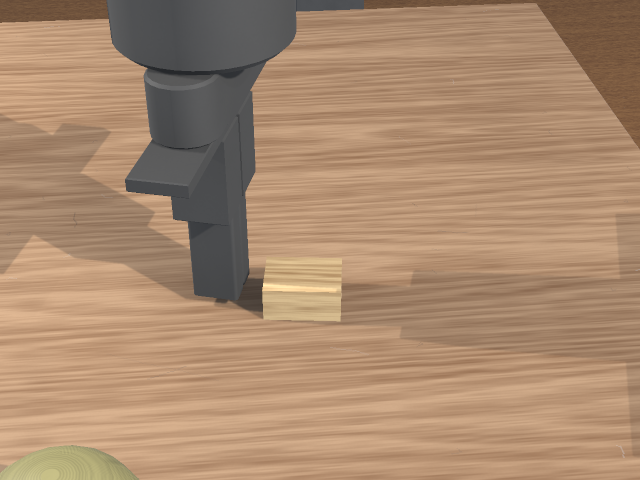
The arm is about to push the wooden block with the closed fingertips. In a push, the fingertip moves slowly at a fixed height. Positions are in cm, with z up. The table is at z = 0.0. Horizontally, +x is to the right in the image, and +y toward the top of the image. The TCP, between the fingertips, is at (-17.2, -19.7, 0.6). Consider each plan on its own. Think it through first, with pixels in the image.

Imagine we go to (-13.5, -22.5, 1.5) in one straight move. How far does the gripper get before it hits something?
Path of the gripper's tip: (222, 283) to (301, 305)
Height above the table: 0.6 cm to 1.5 cm
After 1.2 cm, a finger hits the wooden block at (266, 263).
Answer: About 1.2 cm

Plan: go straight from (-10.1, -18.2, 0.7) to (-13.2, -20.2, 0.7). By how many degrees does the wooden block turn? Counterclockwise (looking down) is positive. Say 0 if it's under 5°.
Center of mass: (303, 288)
Path: (375, 261) to (310, 287)
The line of the push goes through the center of mass.
That leaves almost no lever to turn it.
Answer: 0
